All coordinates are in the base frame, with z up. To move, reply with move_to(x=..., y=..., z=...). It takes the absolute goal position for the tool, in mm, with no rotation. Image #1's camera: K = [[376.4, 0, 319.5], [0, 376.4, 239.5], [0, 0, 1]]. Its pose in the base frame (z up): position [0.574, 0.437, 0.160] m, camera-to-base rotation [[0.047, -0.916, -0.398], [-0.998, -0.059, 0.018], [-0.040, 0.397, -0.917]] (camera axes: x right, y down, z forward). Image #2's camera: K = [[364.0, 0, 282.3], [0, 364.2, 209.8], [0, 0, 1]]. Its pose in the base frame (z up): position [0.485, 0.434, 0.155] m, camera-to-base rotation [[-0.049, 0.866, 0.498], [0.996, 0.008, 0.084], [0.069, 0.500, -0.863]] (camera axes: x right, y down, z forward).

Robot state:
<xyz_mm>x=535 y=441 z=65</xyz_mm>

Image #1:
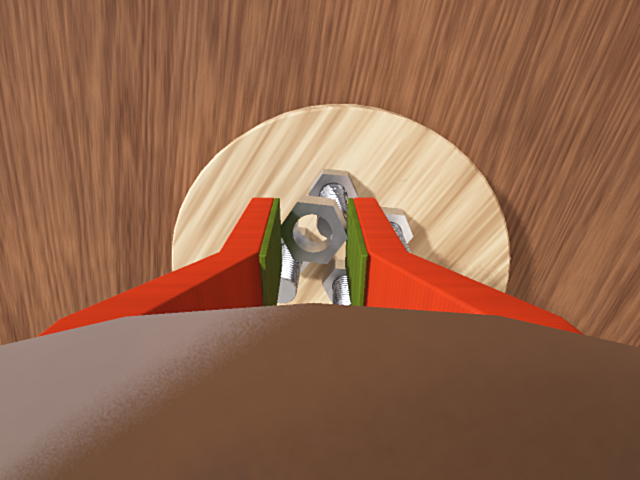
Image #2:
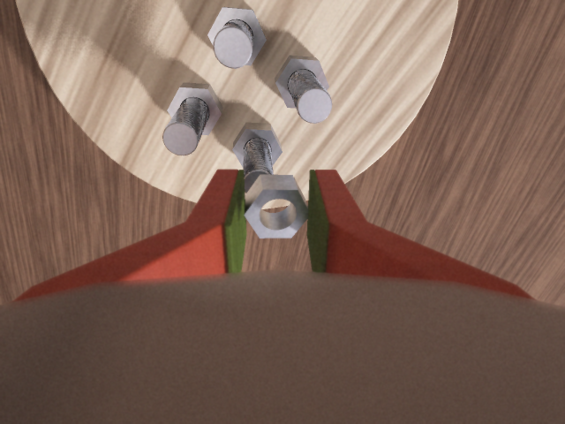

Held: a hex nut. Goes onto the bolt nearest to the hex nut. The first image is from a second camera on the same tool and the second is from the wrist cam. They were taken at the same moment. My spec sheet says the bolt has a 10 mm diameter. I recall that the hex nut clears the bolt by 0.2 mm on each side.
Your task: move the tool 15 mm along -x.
move_to(x=520, y=441, z=65)

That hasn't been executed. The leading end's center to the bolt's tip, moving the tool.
move_to(x=533, y=436, z=60)
